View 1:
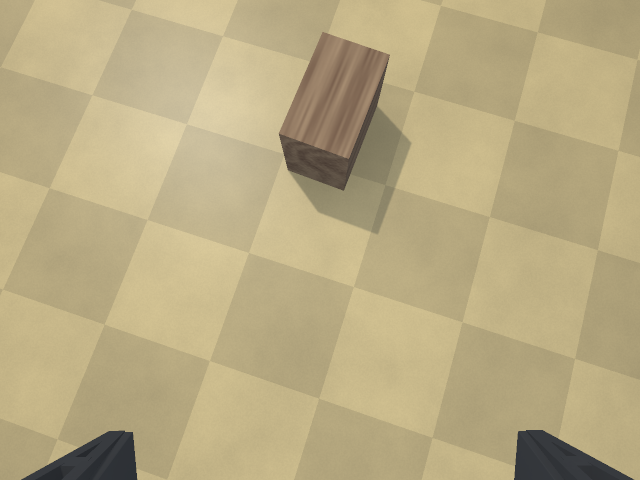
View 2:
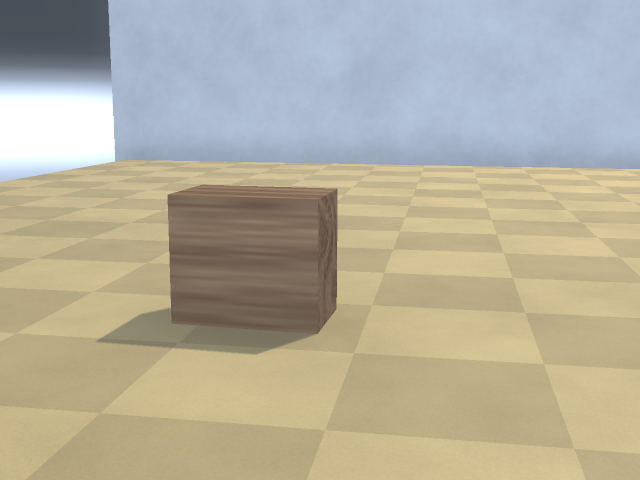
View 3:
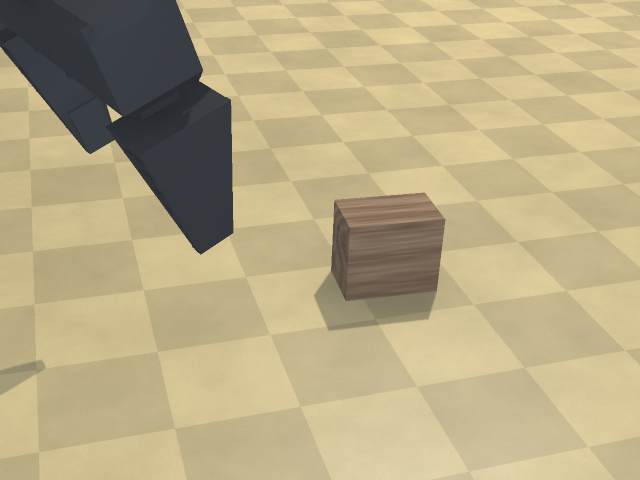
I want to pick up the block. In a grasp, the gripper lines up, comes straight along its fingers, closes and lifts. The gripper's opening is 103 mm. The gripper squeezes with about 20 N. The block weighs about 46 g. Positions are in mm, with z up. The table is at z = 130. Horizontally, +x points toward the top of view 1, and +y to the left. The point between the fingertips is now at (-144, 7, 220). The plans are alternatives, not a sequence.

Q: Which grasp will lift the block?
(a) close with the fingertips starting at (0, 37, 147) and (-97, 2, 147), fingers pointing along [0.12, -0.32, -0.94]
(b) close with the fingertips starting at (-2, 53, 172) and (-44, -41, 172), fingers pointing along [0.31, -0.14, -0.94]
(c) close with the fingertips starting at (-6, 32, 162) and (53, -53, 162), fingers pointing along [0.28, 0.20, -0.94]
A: (b)

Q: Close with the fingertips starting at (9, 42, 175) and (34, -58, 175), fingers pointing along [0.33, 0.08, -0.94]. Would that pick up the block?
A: No

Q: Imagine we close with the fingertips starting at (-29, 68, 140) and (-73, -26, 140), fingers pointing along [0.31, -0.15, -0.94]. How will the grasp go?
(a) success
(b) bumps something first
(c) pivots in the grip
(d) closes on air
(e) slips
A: d
